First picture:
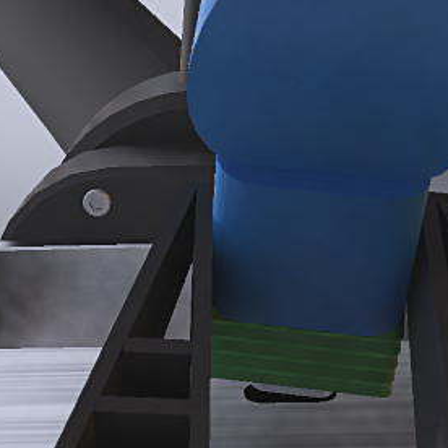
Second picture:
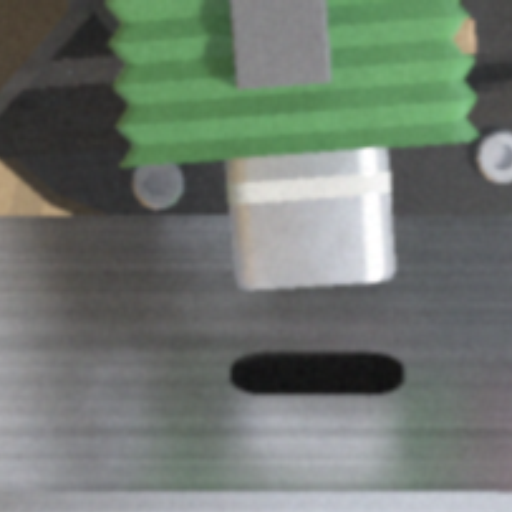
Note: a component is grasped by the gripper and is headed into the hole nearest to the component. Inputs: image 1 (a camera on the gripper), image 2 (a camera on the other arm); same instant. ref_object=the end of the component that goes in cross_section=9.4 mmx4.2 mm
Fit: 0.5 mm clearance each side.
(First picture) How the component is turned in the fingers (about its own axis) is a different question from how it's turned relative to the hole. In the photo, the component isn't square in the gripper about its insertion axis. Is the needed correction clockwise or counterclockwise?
Counterclockwise
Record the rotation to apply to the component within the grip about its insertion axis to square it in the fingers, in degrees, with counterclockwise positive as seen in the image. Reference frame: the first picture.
+5°
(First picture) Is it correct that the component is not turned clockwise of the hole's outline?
No
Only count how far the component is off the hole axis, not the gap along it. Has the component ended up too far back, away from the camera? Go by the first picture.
No
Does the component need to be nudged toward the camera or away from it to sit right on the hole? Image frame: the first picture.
Away from it
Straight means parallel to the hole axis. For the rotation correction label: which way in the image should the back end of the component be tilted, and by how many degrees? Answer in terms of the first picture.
Left, 5°
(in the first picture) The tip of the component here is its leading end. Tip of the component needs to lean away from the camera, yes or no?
No
